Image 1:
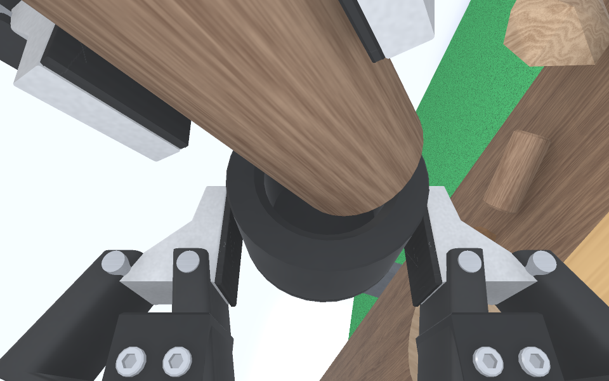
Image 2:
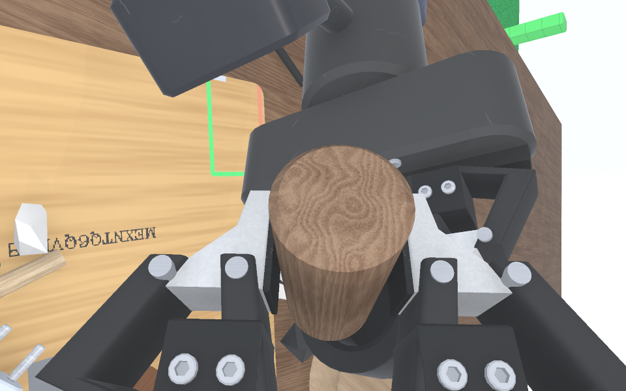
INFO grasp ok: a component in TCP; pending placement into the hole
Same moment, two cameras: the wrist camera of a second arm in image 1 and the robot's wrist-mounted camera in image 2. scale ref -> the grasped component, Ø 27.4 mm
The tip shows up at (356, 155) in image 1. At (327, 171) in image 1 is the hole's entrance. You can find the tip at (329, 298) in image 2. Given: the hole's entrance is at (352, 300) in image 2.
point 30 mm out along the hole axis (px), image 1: (337, 60)
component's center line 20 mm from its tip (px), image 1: (307, 98)
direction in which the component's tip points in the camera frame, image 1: [0.50, 0.38, 0.78]
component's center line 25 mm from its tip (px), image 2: (332, 271)
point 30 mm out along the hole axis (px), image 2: (306, 276)
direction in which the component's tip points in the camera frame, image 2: [0.00, 0.53, 0.85]
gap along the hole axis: 6.0 mm
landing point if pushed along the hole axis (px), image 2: (337, 302)
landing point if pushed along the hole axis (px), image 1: (353, 171)
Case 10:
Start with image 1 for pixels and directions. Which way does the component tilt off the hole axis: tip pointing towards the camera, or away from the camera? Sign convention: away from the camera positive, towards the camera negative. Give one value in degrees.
9
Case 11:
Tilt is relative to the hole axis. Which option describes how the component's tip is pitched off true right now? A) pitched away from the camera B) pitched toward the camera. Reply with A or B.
A
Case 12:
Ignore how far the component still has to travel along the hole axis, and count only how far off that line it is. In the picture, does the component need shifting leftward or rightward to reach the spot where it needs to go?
It needs shifting leftward.
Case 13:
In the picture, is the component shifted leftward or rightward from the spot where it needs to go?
It's shifted rightward.
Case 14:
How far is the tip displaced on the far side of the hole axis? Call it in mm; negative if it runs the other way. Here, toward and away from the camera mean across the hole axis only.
1.1
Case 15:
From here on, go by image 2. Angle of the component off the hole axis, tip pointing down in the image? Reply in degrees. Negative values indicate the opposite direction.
16
